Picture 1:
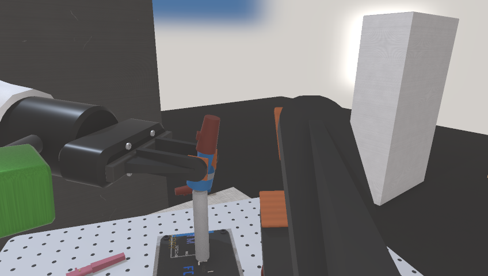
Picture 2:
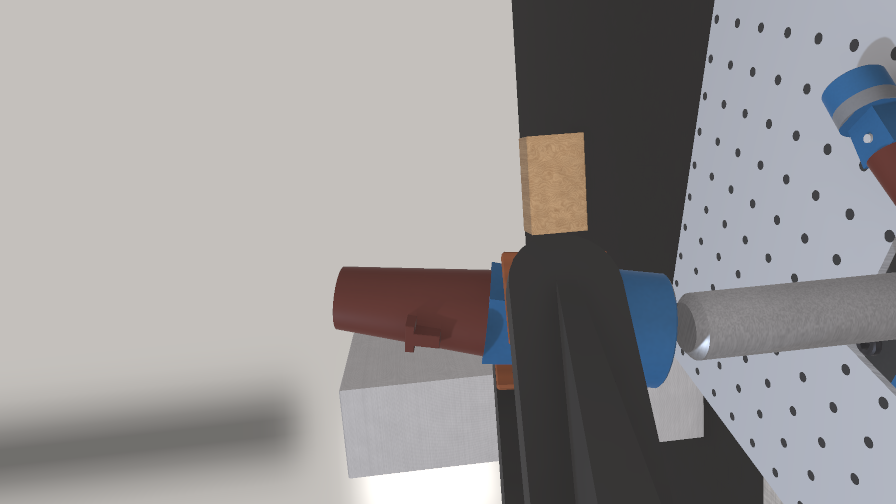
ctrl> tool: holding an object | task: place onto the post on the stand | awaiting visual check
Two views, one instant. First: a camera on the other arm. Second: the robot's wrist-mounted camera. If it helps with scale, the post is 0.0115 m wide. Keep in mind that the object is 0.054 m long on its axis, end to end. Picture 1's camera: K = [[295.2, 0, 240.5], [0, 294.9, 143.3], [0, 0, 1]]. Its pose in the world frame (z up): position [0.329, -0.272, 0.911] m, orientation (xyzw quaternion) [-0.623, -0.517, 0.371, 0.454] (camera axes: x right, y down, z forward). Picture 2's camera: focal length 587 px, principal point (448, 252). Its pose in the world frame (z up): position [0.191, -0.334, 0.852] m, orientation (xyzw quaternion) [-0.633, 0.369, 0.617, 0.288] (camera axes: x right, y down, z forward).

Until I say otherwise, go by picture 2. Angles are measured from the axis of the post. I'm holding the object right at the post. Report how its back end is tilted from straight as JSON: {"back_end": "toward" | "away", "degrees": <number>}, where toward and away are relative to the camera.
{"back_end": "away", "degrees": 5}
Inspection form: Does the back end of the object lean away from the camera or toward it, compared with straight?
The back end leans 5° away from the camera.
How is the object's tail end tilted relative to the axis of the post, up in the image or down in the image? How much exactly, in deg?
12° up
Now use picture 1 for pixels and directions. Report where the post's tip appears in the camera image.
(199, 189)
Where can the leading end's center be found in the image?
(199, 184)
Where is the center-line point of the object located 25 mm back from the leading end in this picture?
(205, 155)
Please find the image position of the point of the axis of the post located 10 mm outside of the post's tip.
(199, 178)
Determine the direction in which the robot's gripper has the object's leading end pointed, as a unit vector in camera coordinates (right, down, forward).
[-0.22, 0.91, 0.35]
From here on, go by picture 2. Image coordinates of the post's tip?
(683, 327)
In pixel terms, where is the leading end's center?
(658, 330)
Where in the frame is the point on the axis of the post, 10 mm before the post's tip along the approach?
(627, 333)
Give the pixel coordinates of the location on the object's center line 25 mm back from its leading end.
(510, 315)
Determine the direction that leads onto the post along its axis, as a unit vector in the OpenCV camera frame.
[0.99, -0.09, 0.07]
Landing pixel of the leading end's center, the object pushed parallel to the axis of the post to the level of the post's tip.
(685, 327)
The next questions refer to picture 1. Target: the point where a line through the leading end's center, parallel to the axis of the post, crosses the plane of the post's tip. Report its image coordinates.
(199, 190)
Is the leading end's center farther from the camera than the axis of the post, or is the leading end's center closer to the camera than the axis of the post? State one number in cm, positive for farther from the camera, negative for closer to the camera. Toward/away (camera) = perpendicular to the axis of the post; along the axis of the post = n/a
-0.03
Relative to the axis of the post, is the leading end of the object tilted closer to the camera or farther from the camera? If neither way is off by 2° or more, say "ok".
Farther
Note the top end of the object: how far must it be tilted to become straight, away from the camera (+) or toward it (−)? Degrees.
5°
